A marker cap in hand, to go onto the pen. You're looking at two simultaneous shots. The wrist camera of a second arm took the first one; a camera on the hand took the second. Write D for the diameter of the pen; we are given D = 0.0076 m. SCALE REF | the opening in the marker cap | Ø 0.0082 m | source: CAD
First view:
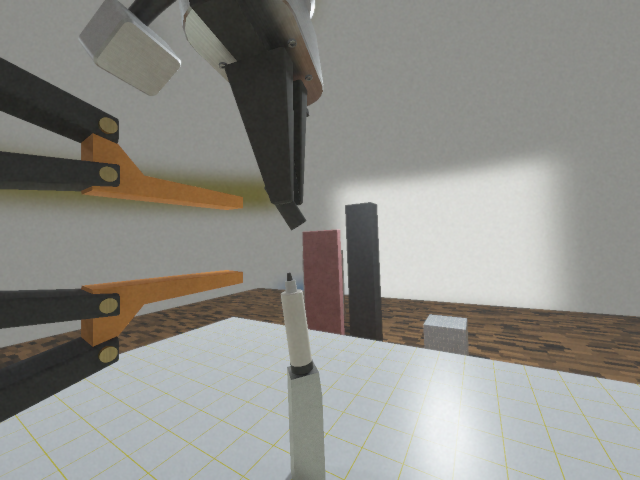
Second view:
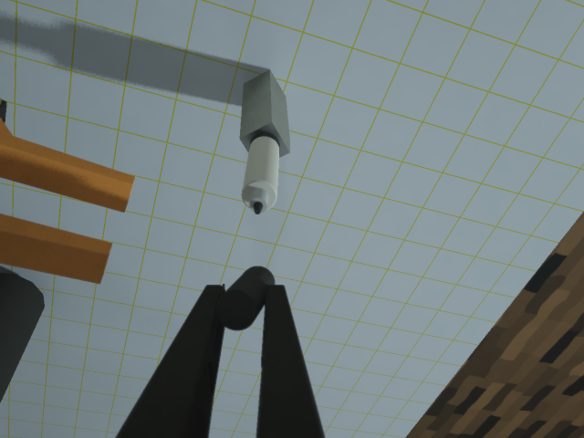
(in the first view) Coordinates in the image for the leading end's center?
(299, 225)

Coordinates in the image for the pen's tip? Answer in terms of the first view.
(288, 272)

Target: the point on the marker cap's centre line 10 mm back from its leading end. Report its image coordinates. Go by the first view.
(290, 212)

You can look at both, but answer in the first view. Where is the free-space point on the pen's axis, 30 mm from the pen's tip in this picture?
(282, 227)

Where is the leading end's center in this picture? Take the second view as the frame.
(258, 282)

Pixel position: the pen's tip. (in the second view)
(257, 212)

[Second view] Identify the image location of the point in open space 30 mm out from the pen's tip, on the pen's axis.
(252, 257)

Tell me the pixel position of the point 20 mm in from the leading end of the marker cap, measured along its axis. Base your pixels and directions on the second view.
(245, 298)

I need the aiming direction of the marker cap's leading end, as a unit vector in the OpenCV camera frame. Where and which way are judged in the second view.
[0.13, -0.13, 0.98]

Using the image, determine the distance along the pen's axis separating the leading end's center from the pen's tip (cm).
3.0 cm

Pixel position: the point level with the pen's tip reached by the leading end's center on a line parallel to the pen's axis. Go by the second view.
(262, 235)

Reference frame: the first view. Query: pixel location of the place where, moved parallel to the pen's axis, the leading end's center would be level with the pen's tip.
(305, 270)

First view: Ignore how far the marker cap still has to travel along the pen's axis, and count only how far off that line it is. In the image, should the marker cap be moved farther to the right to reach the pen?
No

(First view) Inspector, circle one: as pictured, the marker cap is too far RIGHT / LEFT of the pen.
Right

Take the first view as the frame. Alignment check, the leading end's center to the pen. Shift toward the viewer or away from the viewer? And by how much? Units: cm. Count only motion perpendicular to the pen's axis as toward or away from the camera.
away, 0.2 cm

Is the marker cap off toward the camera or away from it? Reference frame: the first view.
toward

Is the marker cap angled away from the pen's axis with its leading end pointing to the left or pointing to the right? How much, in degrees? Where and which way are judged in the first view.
right, 25°

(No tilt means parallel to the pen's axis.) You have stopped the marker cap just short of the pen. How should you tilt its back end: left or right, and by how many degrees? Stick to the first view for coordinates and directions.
Right, 25°
